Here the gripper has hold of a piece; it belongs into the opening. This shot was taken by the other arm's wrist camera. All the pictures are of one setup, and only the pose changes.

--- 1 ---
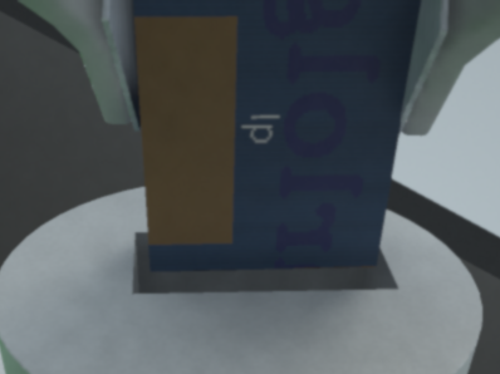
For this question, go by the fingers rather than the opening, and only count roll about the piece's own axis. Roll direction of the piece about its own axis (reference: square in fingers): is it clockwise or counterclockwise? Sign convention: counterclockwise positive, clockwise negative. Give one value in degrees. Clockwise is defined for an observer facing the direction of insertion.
7
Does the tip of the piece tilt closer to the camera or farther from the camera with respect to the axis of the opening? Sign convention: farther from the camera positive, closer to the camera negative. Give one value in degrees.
0
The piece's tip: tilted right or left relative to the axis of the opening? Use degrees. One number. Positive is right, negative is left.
0

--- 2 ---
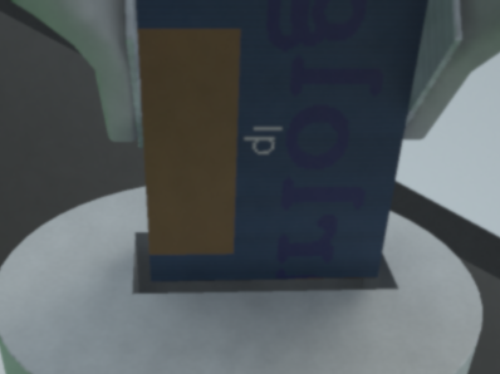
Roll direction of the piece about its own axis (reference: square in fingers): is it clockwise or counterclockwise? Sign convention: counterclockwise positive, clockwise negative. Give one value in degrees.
0
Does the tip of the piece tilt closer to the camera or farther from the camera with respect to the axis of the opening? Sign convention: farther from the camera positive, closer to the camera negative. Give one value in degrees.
0
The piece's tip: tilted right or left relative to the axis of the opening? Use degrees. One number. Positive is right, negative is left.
0

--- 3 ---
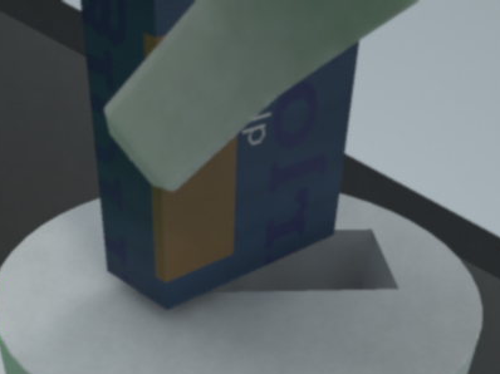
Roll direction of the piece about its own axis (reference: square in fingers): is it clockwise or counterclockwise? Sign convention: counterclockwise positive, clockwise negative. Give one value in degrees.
-25
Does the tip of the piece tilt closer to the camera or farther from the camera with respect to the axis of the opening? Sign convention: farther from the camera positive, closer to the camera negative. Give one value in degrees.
0
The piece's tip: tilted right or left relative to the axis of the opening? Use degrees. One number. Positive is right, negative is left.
0

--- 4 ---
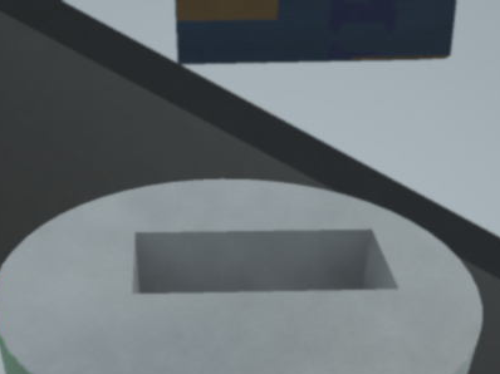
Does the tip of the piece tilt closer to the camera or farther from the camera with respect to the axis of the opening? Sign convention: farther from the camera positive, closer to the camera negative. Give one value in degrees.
-16
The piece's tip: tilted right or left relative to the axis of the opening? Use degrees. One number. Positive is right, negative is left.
3

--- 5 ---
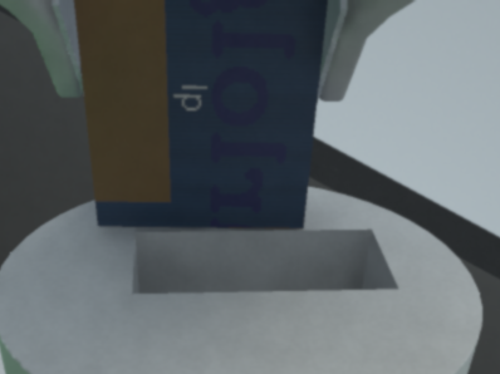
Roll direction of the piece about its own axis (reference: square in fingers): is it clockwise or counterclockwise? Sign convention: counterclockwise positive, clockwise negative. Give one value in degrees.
0
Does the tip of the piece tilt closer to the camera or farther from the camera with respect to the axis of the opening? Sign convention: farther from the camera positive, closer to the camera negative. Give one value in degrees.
2
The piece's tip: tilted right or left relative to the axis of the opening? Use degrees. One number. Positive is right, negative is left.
0

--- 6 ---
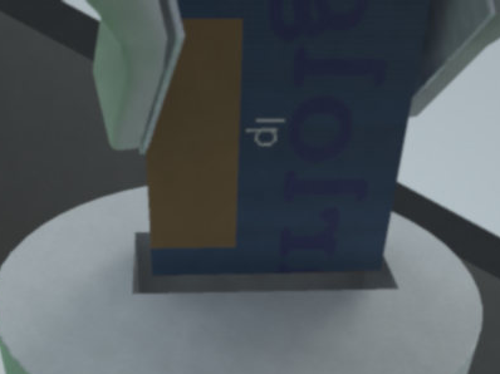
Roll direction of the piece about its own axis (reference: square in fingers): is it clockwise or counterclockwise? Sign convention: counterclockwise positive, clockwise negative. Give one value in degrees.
-16
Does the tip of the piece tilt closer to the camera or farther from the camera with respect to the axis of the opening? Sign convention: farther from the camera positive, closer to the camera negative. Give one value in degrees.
0
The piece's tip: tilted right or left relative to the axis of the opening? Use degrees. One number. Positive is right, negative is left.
0

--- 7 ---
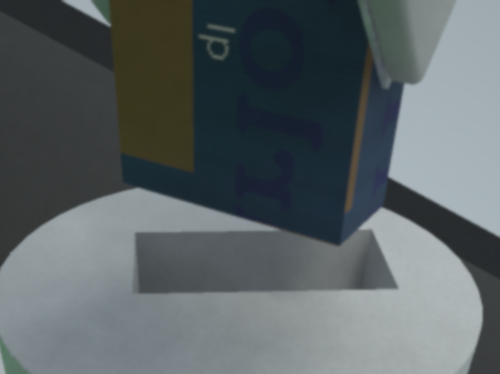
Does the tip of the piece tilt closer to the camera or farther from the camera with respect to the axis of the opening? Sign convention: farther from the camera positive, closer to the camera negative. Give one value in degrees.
0
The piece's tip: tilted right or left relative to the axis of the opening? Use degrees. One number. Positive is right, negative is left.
0

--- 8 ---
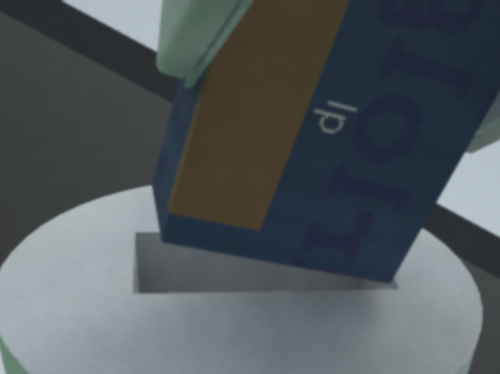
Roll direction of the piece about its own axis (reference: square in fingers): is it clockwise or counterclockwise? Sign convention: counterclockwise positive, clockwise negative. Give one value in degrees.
0
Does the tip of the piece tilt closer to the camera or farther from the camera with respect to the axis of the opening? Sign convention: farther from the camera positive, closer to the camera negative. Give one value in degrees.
3
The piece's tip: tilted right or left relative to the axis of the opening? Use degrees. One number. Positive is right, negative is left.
-17
